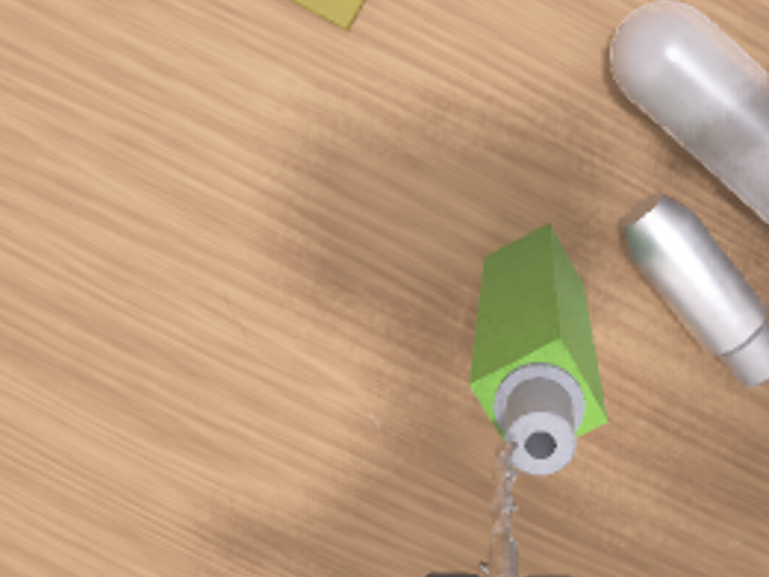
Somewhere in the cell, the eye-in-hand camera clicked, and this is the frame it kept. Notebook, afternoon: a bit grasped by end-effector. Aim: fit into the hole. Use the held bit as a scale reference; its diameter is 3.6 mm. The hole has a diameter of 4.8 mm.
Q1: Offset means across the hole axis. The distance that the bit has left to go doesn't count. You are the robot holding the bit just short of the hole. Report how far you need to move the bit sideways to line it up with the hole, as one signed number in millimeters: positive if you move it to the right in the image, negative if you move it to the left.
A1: +5.1 mm

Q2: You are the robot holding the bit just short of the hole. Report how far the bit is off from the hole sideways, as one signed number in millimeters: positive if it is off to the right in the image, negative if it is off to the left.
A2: -5.1 mm

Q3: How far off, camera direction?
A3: 3.4 mm too close to the camera.
